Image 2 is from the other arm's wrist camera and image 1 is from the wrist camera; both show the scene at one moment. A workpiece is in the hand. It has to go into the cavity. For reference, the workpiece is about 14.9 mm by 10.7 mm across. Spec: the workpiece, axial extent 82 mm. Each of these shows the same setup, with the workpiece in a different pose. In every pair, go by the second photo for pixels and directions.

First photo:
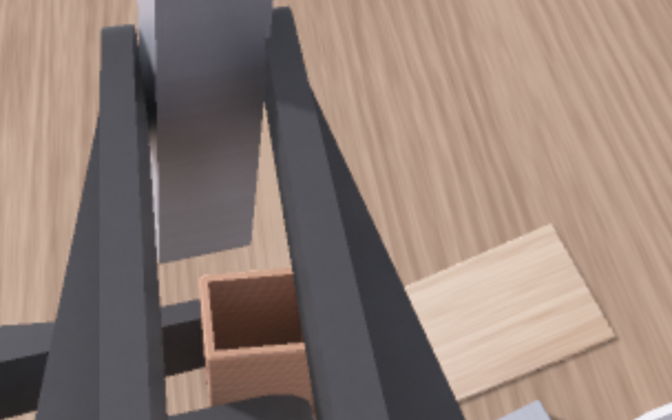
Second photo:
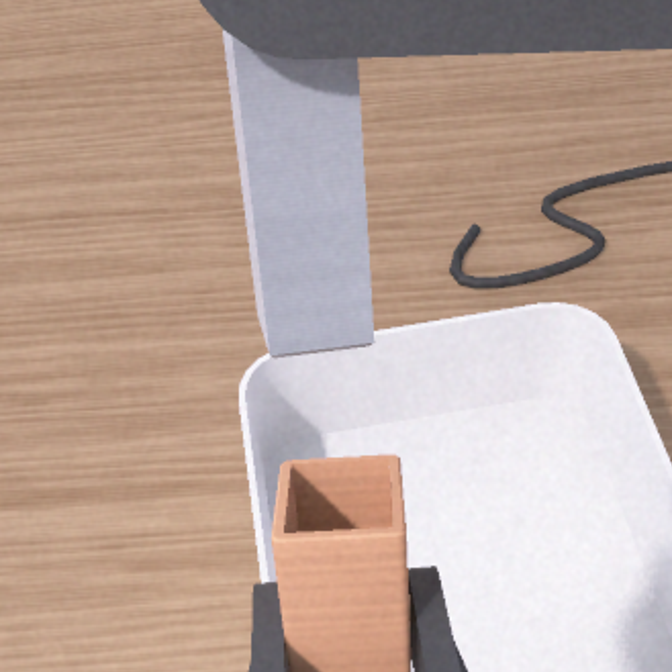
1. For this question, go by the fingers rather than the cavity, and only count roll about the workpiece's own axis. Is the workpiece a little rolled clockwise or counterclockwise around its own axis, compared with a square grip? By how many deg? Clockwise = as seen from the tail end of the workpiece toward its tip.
10° counterclockwise
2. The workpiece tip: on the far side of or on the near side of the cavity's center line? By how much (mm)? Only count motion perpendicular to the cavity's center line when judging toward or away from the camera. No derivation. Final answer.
10 mm to the near side
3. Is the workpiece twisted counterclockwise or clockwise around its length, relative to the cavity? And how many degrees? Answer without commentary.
10° counterclockwise
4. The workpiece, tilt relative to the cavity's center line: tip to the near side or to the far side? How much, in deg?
3° to the near side
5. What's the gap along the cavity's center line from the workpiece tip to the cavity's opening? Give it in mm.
26 mm

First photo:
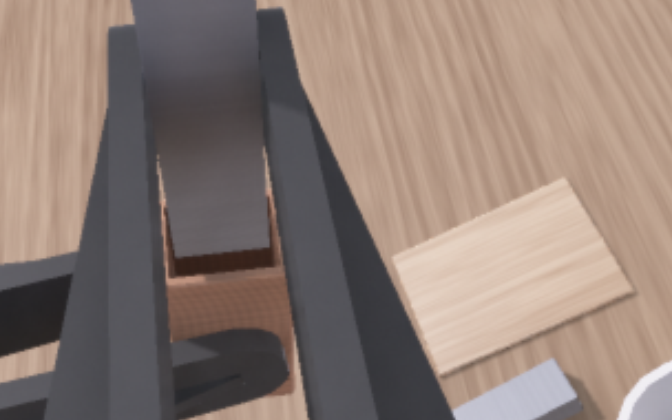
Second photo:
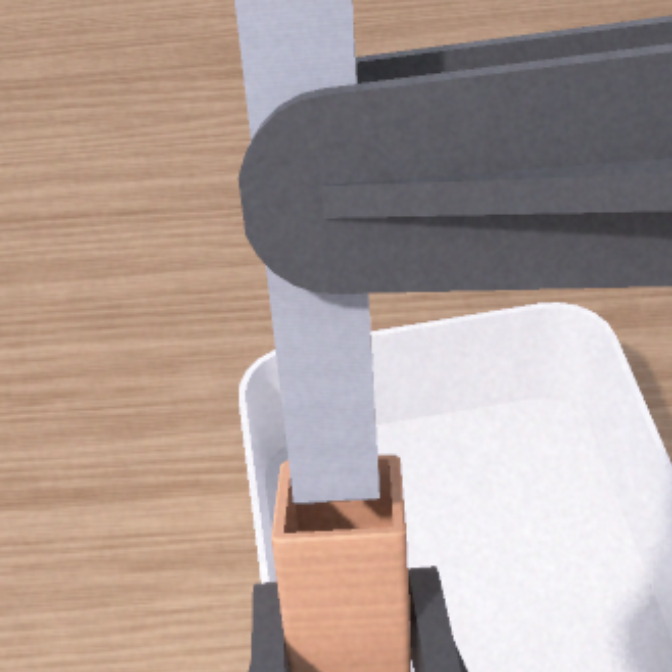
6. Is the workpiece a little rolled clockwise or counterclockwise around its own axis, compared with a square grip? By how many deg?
0°
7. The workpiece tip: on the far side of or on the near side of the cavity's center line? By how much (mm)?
0 mm
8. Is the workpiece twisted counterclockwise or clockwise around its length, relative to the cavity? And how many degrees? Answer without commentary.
0°
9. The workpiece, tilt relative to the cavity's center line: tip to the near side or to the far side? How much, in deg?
0°
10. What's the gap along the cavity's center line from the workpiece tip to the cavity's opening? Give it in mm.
3 mm

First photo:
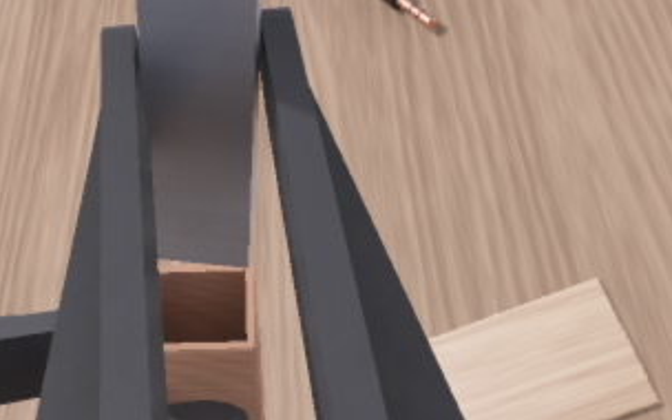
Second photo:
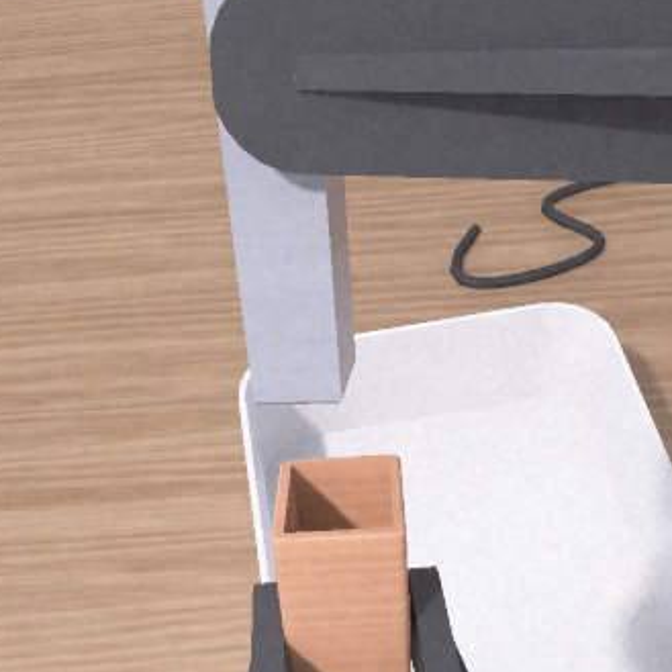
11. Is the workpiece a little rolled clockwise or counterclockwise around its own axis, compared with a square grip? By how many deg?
12° clockwise
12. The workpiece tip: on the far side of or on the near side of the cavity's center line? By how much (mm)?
3 mm to the far side
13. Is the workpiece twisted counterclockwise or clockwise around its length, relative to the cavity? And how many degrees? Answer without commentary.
6° clockwise
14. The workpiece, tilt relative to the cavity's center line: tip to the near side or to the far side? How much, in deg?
4° to the near side
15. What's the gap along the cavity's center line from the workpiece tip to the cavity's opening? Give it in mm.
14 mm
